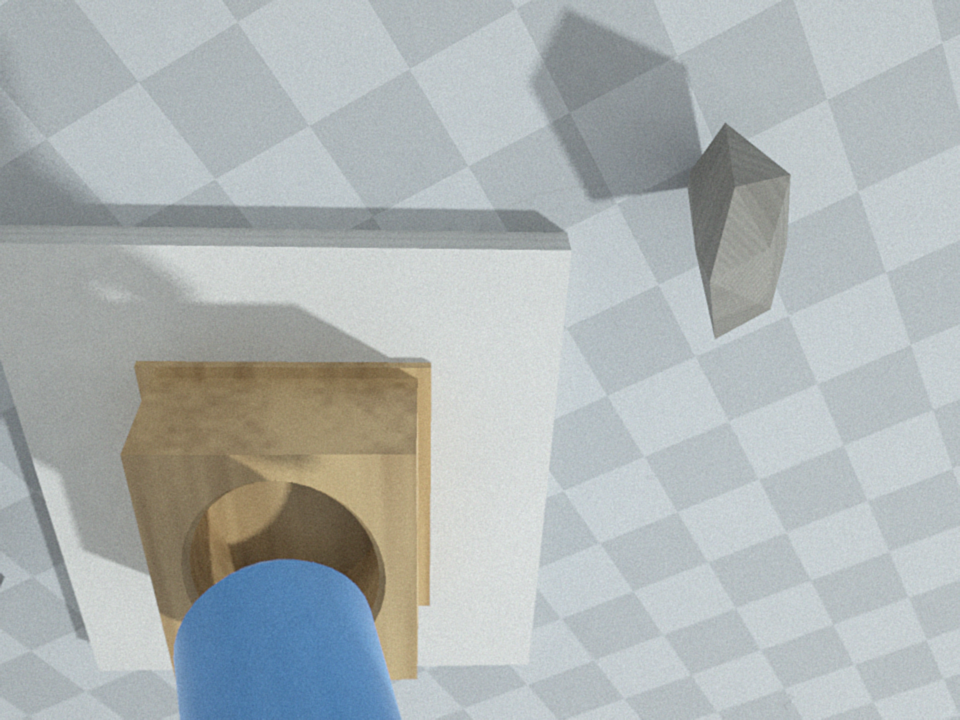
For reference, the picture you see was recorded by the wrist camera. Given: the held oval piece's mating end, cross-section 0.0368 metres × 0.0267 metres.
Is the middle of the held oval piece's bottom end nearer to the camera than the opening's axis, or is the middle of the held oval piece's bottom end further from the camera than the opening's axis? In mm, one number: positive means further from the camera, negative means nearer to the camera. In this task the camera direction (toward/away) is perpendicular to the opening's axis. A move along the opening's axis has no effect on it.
0
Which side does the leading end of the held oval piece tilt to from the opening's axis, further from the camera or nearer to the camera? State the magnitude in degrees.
2 deg nearer
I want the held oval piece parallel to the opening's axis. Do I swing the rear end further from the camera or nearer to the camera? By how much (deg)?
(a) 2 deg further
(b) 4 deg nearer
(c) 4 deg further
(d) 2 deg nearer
d
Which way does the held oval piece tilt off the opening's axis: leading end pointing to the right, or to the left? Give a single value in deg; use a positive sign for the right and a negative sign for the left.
-17
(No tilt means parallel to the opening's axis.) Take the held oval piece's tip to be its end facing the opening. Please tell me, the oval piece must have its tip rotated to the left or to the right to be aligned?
To the right.
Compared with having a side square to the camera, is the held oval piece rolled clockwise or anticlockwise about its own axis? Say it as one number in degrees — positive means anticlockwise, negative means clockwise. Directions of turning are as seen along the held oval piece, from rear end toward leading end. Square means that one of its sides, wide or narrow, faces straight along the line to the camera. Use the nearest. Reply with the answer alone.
0
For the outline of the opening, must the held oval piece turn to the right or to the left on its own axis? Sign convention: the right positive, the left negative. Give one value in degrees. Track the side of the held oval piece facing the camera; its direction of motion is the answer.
+1
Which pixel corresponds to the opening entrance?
[285, 579]
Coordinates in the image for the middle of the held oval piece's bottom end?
[275, 639]
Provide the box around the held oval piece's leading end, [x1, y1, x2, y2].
[182, 559, 362, 708]
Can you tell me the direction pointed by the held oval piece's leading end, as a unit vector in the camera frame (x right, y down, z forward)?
[-0.32, -0.63, 0.71]
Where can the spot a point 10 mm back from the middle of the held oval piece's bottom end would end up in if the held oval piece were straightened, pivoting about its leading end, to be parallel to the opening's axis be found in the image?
[265, 702]
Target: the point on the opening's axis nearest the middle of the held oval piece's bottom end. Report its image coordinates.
[275, 639]
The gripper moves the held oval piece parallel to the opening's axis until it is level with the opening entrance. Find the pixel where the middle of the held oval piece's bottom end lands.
[285, 580]
